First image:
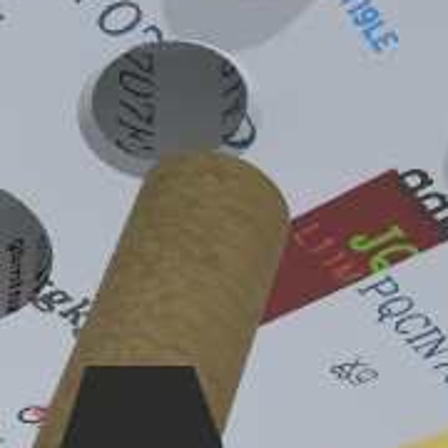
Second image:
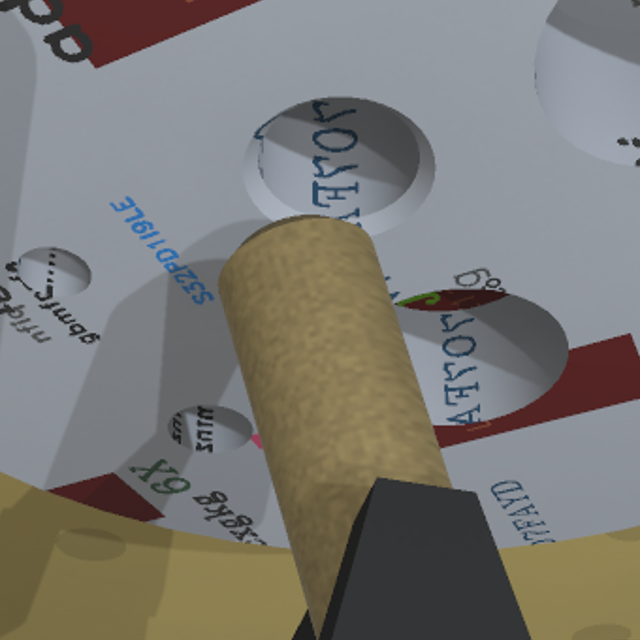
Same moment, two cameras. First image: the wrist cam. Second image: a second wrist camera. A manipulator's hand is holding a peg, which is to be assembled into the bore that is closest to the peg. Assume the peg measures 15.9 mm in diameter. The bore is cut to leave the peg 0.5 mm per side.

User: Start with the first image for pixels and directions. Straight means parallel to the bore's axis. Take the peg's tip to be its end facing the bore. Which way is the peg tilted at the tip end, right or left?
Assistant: Right
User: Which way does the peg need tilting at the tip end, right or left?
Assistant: Left
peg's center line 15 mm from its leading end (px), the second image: [331, 385]
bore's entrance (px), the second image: [339, 173]
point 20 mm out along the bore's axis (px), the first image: [169, 258]
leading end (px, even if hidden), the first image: [219, 199]
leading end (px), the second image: [291, 253]
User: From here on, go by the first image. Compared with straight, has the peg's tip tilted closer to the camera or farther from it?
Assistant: Farther from the camera.
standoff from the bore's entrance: 11.7 mm
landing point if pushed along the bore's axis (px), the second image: [291, 162]
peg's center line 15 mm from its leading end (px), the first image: [180, 303]
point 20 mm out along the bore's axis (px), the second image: [341, 331]
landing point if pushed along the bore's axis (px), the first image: [216, 117]
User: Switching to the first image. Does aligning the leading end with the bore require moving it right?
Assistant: no
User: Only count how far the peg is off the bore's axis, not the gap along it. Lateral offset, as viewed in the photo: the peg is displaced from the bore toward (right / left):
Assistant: Right
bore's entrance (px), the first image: [169, 114]
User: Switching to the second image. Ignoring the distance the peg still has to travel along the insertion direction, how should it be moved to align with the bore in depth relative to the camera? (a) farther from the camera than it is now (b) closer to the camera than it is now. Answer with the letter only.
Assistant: a
